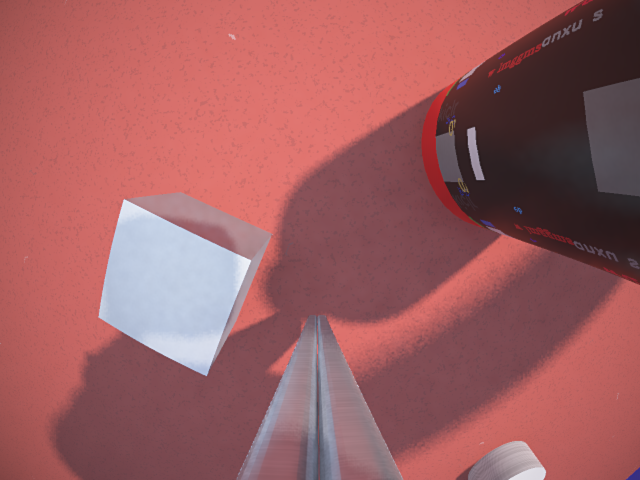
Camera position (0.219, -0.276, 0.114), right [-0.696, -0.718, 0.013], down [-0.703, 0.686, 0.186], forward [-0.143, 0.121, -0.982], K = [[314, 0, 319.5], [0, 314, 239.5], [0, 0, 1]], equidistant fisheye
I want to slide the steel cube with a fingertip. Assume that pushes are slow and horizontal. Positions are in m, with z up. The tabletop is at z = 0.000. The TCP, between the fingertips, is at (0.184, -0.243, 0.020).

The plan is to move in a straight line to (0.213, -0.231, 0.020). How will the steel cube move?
It slides along with almost no turn.
